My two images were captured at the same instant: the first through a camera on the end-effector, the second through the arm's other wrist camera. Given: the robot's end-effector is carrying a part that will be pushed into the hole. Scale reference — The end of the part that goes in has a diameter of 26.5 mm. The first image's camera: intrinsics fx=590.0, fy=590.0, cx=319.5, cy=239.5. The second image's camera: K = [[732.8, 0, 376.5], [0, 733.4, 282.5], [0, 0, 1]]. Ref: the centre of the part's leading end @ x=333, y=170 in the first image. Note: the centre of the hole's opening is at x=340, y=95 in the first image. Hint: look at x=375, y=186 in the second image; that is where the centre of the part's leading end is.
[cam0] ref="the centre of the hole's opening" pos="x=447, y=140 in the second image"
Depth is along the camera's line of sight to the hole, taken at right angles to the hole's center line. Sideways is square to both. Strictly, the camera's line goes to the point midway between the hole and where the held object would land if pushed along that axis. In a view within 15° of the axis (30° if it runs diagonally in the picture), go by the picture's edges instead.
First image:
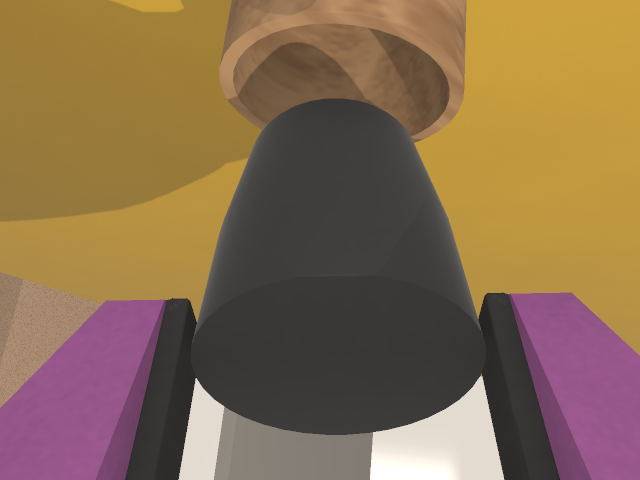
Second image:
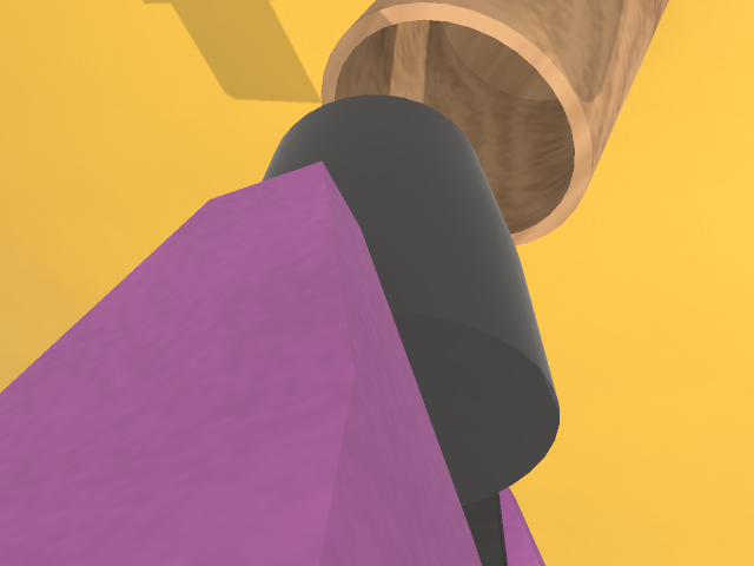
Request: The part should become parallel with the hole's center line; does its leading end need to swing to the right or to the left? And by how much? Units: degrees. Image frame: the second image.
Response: right, 21°

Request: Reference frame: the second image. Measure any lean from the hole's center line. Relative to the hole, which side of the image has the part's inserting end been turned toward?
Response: Left

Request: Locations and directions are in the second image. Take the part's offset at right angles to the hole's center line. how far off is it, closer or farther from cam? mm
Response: farther, 3.5 mm

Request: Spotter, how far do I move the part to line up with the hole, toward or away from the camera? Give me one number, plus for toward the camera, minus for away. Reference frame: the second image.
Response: +3.5 mm

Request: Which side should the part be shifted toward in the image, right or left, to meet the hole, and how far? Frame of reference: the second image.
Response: Right, 3.6 mm

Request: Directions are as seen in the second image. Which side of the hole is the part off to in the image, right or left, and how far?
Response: Left, 3.6 mm

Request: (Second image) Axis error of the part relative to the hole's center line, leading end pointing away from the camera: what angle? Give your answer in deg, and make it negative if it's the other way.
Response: +15

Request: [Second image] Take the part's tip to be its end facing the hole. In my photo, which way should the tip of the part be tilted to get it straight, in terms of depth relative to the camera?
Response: Toward the camera
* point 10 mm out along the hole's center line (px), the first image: x=332, y=166
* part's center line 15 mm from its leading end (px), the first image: x=335, y=254
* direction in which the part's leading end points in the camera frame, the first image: [0.00, -0.72, 0.69]
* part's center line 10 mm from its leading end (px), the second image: x=374, y=252
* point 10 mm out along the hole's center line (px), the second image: x=409, y=198
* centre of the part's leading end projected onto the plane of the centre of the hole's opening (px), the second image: x=407, y=141
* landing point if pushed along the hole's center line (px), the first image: x=339, y=116

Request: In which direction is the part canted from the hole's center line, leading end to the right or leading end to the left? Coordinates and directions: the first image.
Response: left

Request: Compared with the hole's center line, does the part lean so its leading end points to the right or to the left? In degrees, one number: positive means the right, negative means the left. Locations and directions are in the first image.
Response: -4
